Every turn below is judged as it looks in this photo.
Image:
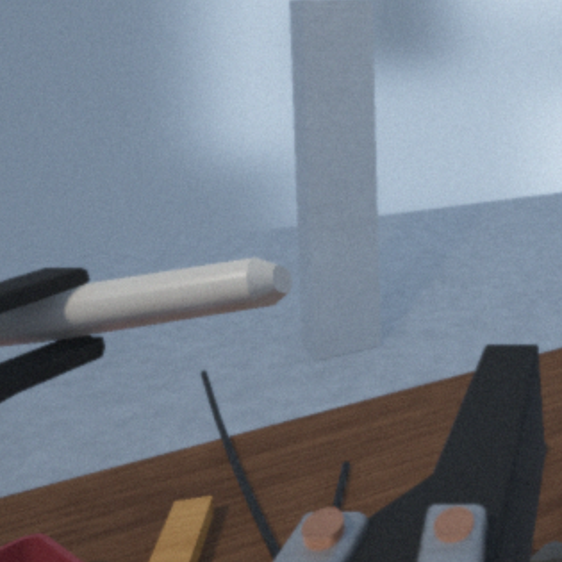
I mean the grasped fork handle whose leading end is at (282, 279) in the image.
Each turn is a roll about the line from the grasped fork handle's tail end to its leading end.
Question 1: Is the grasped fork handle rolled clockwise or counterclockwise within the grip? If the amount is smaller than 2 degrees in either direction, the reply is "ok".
clockwise
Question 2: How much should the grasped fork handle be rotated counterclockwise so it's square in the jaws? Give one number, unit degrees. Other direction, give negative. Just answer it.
+26
